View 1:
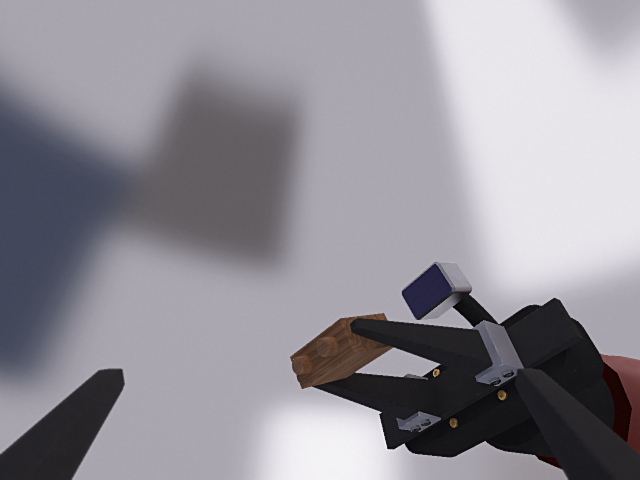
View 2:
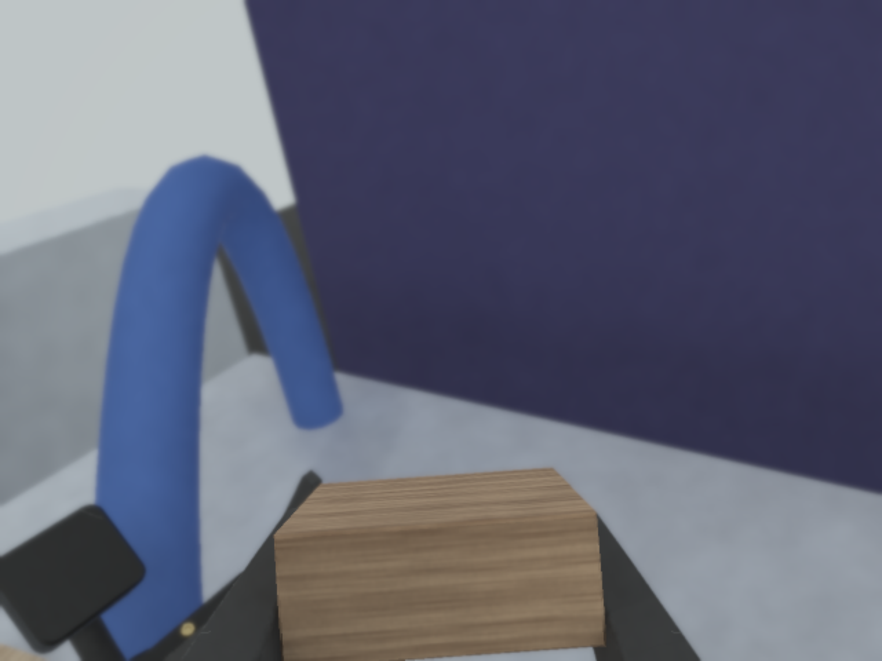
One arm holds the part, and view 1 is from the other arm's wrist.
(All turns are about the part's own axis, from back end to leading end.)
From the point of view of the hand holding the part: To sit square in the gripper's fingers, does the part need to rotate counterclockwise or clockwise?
Clockwise

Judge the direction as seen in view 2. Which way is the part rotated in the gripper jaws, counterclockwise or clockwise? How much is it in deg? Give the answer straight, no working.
4° counterclockwise

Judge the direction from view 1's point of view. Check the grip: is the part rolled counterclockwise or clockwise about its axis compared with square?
Clockwise

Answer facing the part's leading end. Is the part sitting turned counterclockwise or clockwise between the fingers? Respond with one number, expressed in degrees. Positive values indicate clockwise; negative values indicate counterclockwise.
4
